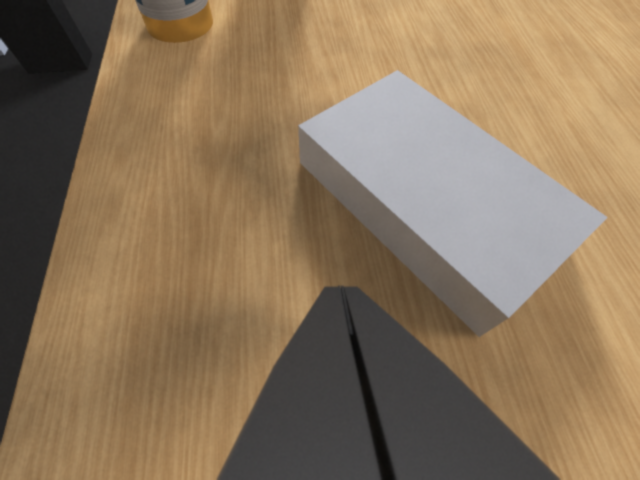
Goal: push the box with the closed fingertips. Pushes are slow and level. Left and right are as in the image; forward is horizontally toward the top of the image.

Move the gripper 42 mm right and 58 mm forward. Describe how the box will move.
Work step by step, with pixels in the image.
The push goes from [340, 305] to [426, 186].
In the image, it goes mostly up.
The center of mass is at [433, 186]. Projected to the push's height, it's at [436, 179].
The push's line passes through the center of mass.
Pushing up, through the center of mass, slides it with almost no turn.
Answer: It slides along with almost no turn.
